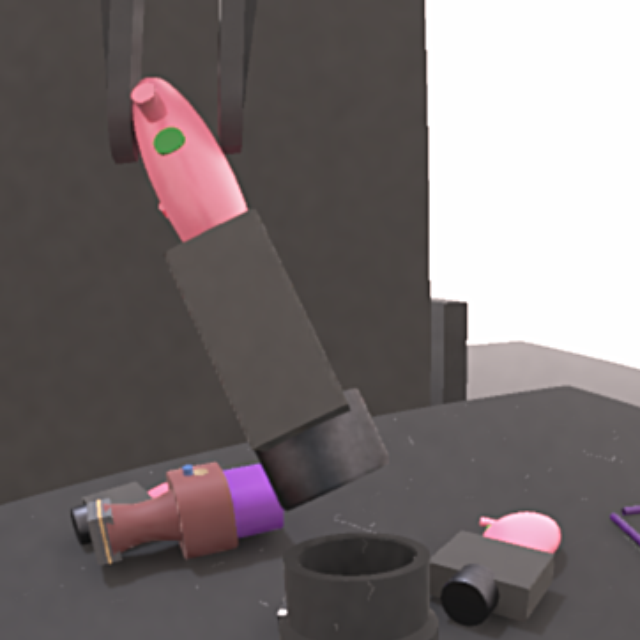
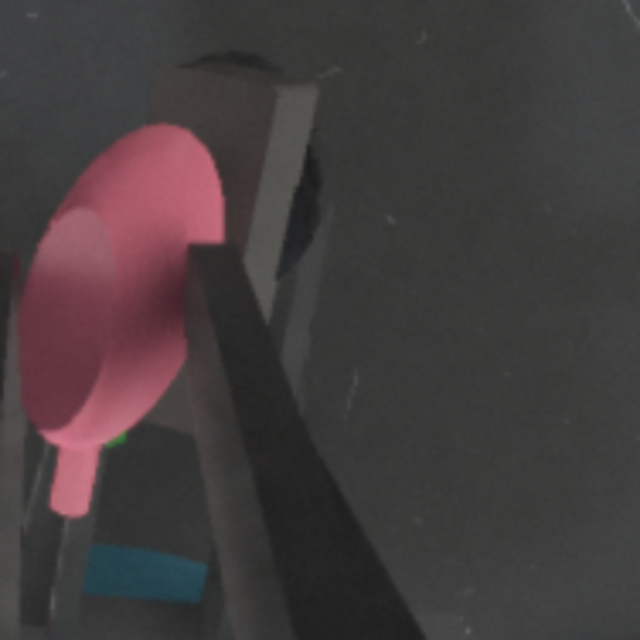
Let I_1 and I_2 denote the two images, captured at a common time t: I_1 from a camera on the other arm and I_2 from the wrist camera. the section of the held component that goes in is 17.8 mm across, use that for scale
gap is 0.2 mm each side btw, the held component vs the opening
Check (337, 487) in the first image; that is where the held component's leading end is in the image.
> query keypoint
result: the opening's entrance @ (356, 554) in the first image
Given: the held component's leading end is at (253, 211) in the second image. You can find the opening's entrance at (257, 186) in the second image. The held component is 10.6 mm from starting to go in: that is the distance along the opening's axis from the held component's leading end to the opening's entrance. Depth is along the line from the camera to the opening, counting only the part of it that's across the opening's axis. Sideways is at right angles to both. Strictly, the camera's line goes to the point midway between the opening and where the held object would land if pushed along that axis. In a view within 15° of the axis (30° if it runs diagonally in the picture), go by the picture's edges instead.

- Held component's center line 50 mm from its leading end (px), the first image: (205, 205)
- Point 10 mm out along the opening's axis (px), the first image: (354, 490)
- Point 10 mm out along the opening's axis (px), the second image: (270, 212)
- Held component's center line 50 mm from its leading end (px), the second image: (147, 274)
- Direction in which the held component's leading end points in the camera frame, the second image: [0.26, -0.02, 0.96]
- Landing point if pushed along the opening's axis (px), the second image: (240, 183)
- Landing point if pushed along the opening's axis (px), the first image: (340, 554)
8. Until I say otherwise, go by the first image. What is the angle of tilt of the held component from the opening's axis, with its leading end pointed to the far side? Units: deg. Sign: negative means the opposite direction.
-11
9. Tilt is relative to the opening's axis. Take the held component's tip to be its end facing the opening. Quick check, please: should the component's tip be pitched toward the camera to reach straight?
No
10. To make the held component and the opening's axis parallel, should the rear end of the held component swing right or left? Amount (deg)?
Right, 23 degrees
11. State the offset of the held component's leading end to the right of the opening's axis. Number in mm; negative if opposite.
-2.5
